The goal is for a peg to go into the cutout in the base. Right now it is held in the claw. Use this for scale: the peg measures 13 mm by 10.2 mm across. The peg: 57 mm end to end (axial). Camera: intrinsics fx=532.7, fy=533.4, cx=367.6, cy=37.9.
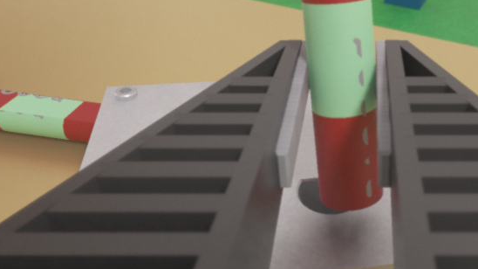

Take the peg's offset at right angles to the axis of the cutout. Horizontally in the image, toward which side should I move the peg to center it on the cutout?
The left.

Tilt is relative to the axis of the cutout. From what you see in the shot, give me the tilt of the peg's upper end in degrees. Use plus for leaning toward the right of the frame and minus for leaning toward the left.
-9°

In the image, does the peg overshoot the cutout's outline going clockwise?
Yes.

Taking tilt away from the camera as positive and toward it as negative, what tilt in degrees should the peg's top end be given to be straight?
-11°

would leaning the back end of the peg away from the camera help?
no

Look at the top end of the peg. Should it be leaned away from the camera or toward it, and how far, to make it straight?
Toward the camera, 11 degrees

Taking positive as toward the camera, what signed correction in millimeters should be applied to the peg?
-5.9 mm

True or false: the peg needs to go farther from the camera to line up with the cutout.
True

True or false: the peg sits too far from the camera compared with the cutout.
False
